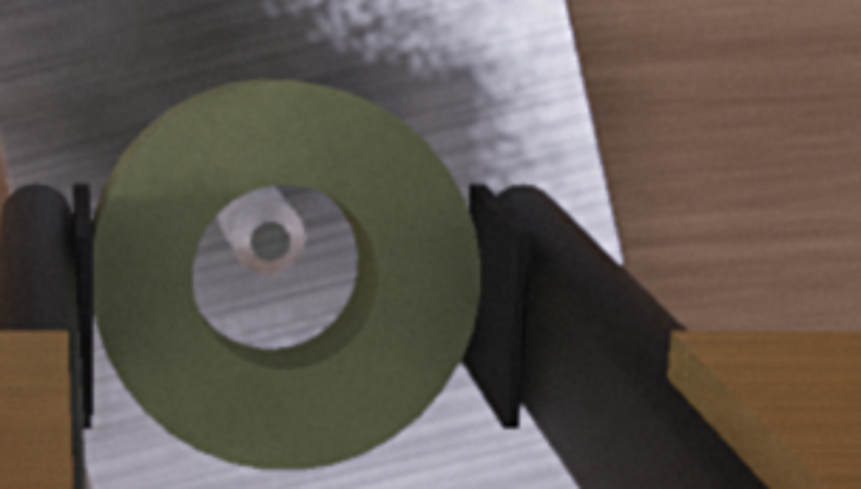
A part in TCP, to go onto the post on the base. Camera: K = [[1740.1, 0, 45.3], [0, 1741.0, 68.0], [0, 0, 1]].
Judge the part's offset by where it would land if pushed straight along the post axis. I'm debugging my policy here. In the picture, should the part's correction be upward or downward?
Downward
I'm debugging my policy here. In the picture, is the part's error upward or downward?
Upward
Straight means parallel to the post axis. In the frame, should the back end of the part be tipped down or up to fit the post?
down
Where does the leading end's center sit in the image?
(270, 261)
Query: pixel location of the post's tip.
(270, 241)
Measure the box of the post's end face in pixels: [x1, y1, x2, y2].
[250, 221, 290, 260]
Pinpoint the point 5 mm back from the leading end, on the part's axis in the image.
(278, 269)
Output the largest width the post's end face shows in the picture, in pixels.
40 px
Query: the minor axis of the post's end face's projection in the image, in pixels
39 px
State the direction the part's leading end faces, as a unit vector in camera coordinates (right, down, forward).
[0.00, -0.03, 1.00]
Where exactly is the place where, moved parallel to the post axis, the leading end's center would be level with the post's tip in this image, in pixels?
(247, 223)
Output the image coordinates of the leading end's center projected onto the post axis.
(295, 280)
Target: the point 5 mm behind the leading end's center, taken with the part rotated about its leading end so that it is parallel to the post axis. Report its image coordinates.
(277, 273)
